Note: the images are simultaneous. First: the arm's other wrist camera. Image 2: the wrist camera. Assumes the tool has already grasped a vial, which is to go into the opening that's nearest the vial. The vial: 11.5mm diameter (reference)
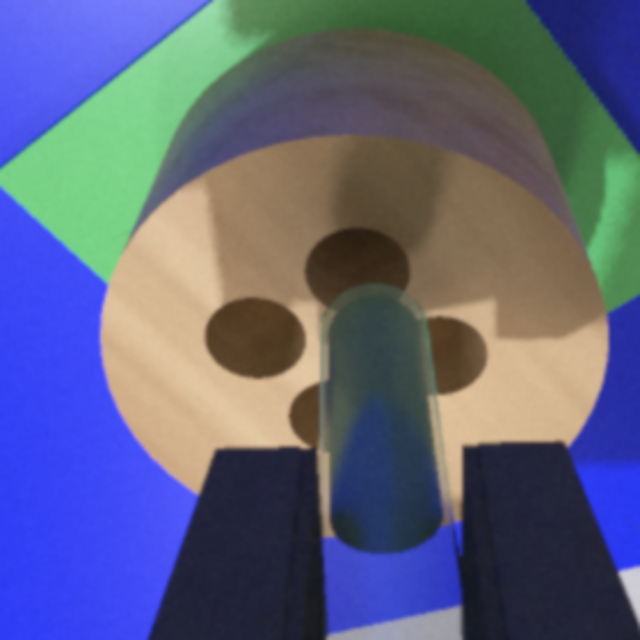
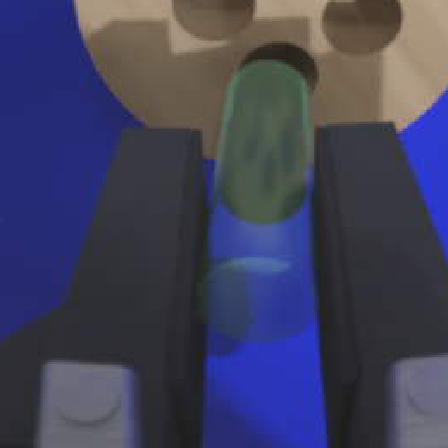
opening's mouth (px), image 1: (357, 272)
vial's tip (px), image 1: (373, 321)
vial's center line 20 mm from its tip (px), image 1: (383, 474)
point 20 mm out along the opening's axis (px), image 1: (354, 395)
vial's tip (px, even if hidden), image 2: (267, 93)
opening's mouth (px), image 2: (278, 77)
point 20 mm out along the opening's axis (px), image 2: (283, 155)
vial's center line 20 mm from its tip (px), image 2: (264, 170)
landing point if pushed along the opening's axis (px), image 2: (266, 68)
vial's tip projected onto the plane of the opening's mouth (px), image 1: (372, 283)
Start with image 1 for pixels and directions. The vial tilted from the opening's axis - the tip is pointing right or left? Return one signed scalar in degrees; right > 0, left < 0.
-3
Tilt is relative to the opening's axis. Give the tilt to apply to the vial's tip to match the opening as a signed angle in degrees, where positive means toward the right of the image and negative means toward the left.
+3°
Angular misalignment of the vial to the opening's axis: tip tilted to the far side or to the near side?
near side
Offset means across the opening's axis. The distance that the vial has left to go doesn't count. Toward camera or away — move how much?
1.5 mm toward the camera.
